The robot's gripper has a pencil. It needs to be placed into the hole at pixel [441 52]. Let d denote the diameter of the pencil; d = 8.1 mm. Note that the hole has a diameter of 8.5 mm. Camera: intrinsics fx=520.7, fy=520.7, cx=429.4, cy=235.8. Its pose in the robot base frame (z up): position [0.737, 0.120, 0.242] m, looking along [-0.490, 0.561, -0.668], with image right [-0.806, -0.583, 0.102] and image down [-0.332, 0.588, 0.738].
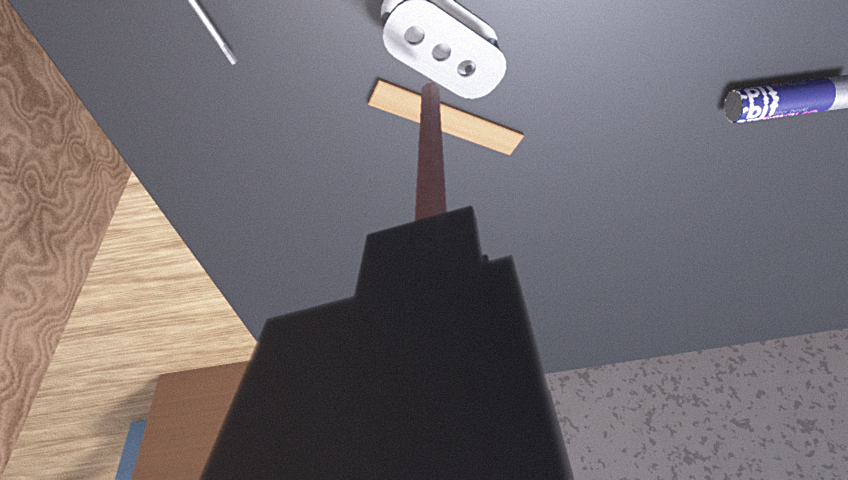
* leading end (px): [430, 81]
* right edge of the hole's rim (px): [450, 50]
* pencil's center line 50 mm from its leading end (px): [430, 116]
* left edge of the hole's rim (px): [432, 55]
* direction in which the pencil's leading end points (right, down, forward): [0.00, -0.50, 0.86]
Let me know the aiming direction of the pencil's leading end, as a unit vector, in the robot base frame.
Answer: [-0.26, 0.19, -0.95]
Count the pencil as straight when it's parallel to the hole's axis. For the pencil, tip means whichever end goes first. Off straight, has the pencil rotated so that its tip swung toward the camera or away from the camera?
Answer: Away from the camera
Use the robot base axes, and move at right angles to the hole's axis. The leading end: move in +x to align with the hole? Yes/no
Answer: no
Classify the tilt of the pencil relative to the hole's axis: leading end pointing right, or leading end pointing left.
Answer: right
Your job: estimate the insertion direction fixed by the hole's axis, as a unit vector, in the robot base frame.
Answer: [0.00, 0.00, -1.00]
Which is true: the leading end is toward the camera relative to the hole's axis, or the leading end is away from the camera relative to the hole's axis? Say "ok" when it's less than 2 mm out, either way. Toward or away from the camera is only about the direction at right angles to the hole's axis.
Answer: away
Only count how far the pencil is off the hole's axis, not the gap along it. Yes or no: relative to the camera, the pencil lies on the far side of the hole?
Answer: Yes
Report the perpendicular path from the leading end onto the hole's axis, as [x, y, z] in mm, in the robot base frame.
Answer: [-2.5, -7.9, 0.0]
